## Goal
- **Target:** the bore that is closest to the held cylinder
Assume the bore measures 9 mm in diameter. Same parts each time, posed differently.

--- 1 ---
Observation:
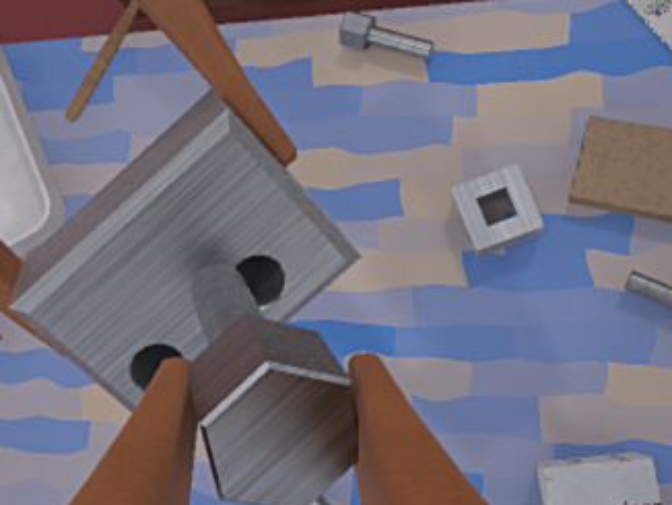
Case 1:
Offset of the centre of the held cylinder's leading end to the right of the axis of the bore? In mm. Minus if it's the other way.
-6.3
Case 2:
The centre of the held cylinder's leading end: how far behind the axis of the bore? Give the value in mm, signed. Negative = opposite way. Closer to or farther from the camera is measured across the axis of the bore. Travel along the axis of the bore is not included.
-3.5
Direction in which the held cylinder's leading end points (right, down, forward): [-0.20, -0.29, 0.93]

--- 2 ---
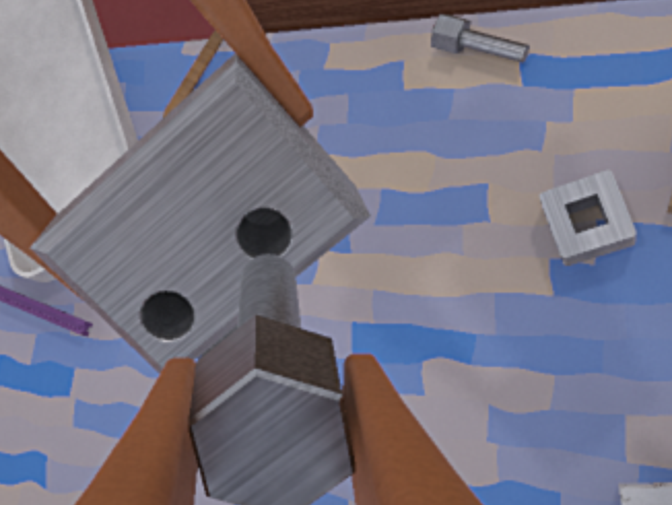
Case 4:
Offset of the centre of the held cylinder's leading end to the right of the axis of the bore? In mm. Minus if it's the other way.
0.3
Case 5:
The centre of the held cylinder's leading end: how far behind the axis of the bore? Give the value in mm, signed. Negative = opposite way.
3.5
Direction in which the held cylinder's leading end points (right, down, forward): [0.00, -0.34, 0.94]

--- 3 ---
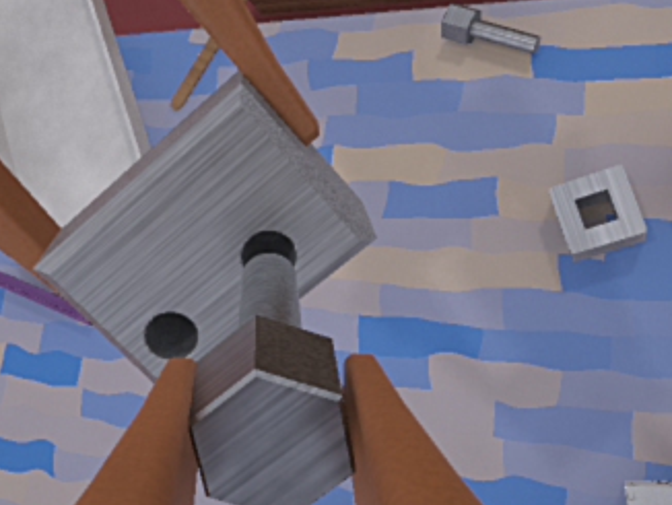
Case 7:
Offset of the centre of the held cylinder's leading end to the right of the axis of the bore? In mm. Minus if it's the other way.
-0.1
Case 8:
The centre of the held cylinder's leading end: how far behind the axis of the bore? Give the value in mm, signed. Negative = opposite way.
0.1
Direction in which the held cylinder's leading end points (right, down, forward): [0.00, -0.35, 0.94]

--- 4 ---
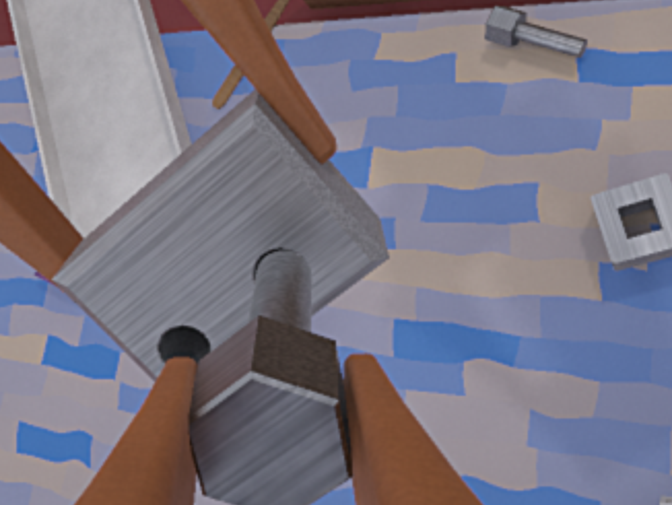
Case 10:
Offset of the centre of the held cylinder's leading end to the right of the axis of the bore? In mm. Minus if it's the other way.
0.5
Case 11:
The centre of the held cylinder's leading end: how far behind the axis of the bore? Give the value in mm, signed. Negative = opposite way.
-3.7
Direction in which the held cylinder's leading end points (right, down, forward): [0.06, -0.36, 0.93]
